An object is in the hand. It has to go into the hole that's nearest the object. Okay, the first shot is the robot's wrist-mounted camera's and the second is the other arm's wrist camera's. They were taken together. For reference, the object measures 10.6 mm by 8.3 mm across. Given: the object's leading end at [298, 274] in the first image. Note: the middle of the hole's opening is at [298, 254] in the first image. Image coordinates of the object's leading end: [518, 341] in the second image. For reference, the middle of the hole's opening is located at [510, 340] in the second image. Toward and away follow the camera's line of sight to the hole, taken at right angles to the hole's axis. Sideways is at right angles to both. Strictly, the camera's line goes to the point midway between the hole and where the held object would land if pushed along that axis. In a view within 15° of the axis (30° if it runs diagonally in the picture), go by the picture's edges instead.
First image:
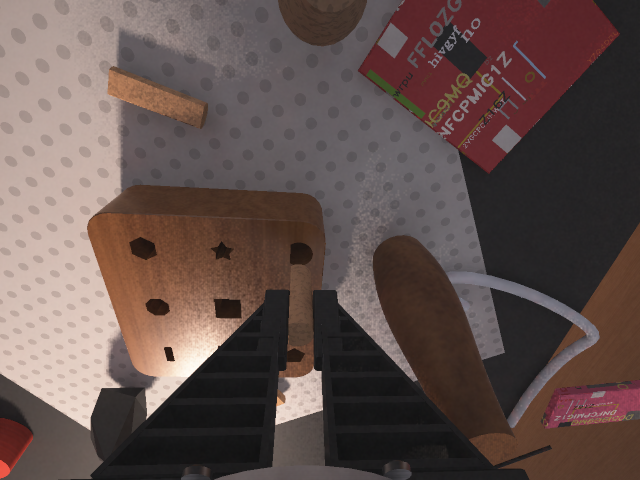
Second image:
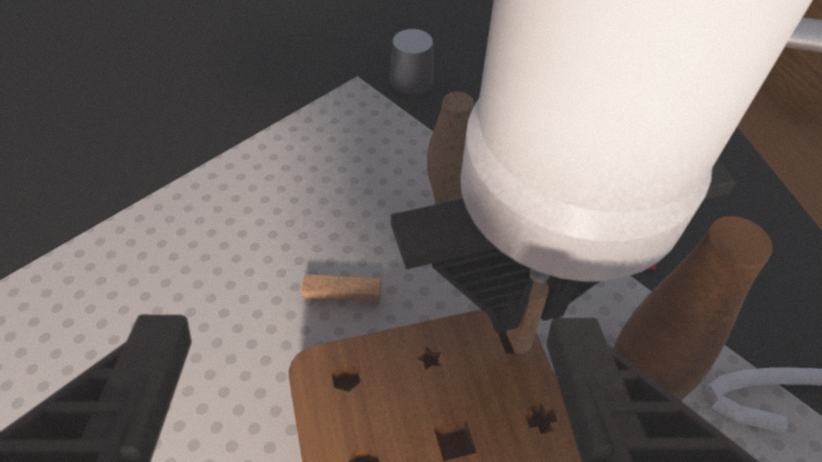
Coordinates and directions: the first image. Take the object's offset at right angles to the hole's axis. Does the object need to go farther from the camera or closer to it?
Closer to the camera, by 4.9 mm.
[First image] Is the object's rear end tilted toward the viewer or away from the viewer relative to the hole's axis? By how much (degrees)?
3° toward
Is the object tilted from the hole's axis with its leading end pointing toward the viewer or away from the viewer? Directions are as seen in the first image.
Away
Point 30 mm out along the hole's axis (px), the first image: [298, 300]
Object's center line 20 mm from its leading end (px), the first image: [298, 305]
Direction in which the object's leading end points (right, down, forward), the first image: [-0.06, -0.49, 0.87]
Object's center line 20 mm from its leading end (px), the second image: [526, 311]
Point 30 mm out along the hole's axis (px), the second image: [522, 299]
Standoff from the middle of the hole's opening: 0.82 cm
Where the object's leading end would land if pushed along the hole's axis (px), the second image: [514, 351]
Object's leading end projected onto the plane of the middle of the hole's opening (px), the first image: [298, 263]
